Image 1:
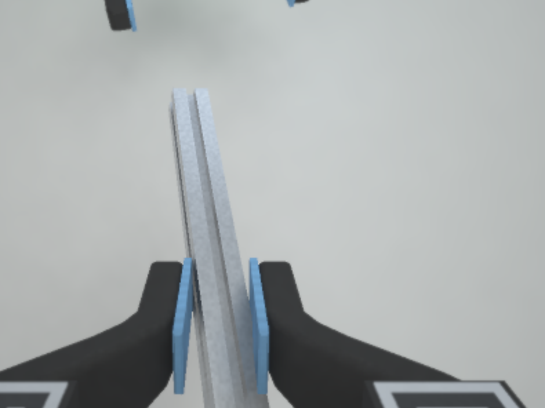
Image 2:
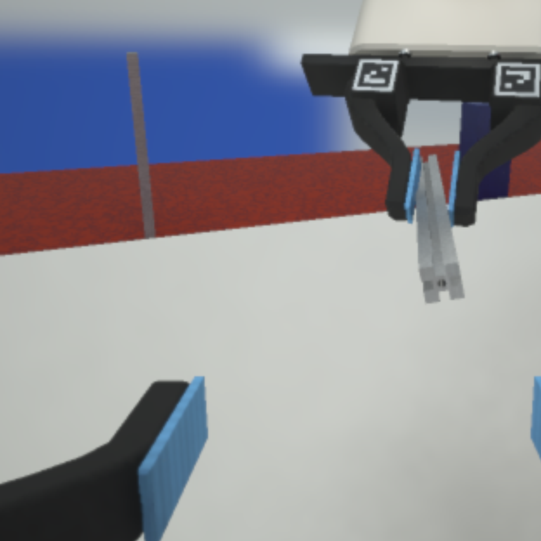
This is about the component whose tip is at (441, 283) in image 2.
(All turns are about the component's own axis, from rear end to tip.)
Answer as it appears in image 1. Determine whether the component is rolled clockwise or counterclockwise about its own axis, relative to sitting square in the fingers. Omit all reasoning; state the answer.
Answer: Clockwise
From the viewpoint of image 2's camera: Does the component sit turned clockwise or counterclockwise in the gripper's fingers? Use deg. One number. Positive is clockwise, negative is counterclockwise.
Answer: -13
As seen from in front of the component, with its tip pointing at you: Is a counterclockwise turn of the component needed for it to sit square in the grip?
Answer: No
